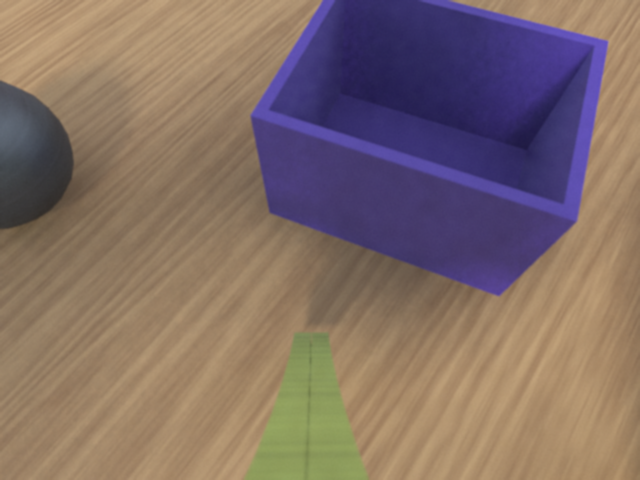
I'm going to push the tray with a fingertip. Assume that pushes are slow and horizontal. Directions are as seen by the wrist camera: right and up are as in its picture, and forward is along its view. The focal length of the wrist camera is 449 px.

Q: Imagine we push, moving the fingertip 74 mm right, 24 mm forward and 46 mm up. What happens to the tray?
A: It slides, and turns counterclockwise by about 30° (seen from above).

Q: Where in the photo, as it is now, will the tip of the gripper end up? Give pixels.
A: [504, 207]
